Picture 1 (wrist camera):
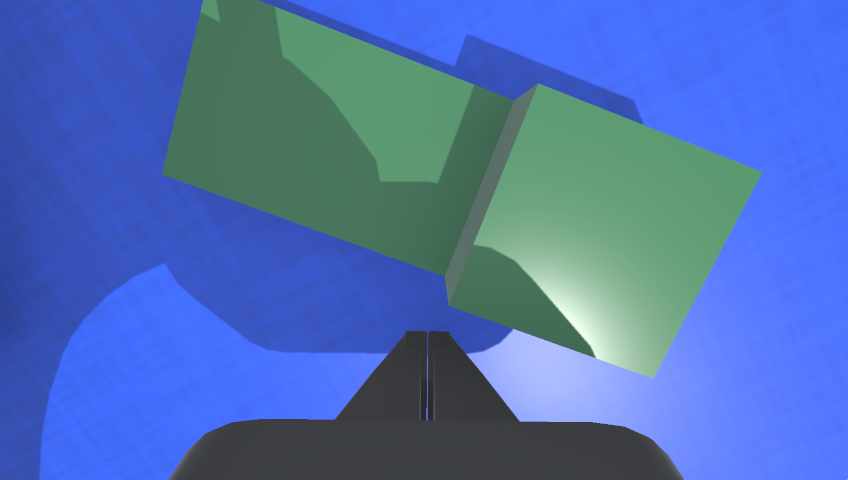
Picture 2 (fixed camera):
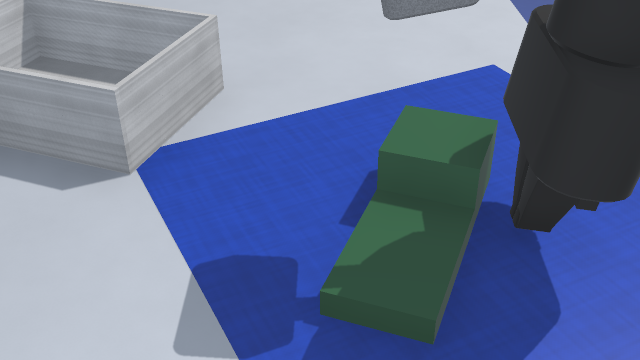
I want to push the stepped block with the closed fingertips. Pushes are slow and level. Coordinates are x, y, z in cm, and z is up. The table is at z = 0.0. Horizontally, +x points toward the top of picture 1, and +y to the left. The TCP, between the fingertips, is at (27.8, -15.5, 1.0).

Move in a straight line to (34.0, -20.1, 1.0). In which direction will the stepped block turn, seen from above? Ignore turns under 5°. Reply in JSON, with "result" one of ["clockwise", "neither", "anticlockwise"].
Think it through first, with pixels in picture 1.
The push goes from (427, 355) to (575, 170).
In picture 1, it goes mostly up.
The center of mass is at (479, 193).
The push's line passes right of the center of mass.
Pushing up, right of the center of mass, turns it counterclockwise.
Answer: {"result": "anticlockwise"}
